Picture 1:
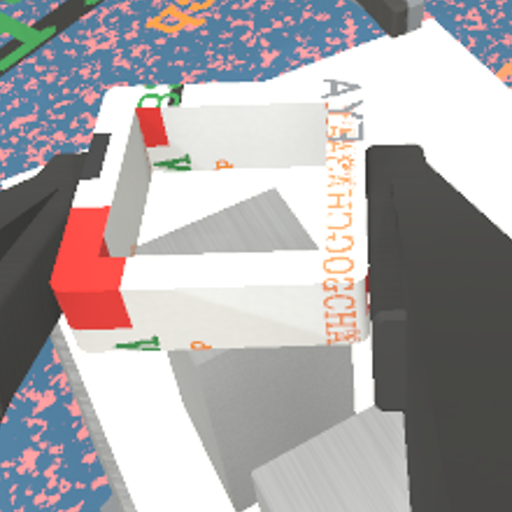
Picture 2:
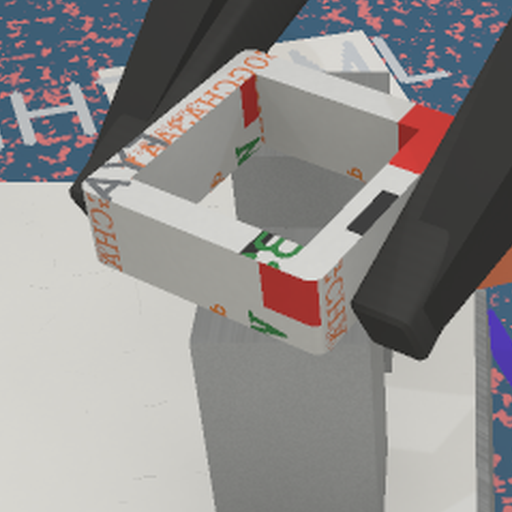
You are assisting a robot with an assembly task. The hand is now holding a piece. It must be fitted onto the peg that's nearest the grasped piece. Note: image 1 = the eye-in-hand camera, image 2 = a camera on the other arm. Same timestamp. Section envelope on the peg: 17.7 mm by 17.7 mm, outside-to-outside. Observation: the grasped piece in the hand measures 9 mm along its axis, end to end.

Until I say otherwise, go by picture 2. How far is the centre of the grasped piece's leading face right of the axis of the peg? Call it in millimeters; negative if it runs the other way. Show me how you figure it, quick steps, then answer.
Leading end at (285, 227), peg at (287, 282)
Gap along the axis ≈ 6.4 mm
Pushed straight on, it lands at (289, 275)
Its miss has a component of 2.6 px right
Scale that way ≈ 9.76 px/mm
Offset = 2.6 / 9.76 = 0.3 mm
Answer: 0.3
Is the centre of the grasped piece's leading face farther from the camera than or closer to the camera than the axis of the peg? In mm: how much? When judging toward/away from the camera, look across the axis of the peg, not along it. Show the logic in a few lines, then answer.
Picture 2: leading end at (285, 227), peg at (287, 282)
Picture 1: leading end at (235, 237), peg at (238, 268)
Let g be the gap along the axis, d the offset away from picture 2's camera, and s the offset to the right in picture 2
s ≈ 0.3 mm
In picture 2 it looks 5.5 mm out along the axis: 0.75 g + 0.66 d = 5.5
In picture 1 it looks 3.2 mm out along the axis: 0.63 g - 0.7 d - 0.34 s = 3.2
Solving: g = 6.4 mm, d = 1.1 mm
Answer: farther, 1.1 mm
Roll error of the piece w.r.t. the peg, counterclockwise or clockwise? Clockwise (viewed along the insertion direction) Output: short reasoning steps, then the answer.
Across its leading end, its midline runs from (178, 185) to (401, 272)
Matched to the peg, that would run from (150, 227) to (420, 227)
So it's rolled about 29° clockwise
Answer: clockwise
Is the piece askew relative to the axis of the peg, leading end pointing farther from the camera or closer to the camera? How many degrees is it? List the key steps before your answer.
Leading end at (285, 227)
10 mm back along its center line: (277, 148)
If it were straight, that would be at (277, 147)
The difference has a component of 1.1 px closer to the camera
At about 6.12 px/mm, that's 1.1 / 6.12 = 0.2 mm
Its tail end leans asin(0.2 / 10) = 1° that way, so its leading end points farther from the camera
Answer: farther, 1°
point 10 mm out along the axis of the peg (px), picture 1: (226, 206)
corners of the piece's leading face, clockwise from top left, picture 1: (125, 151), (364, 143), (370, 345), (75, 355)
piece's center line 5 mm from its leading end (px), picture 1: (228, 204)
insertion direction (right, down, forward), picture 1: [0.02, 0.70, 0.71]
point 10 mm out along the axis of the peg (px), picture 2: (280, 206)
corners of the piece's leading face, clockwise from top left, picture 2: (91, 261), (254, 118), (469, 194), (323, 361)
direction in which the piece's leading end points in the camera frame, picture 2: [0.02, 0.78, 0.63]
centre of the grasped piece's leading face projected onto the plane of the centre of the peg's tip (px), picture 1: (242, 276)
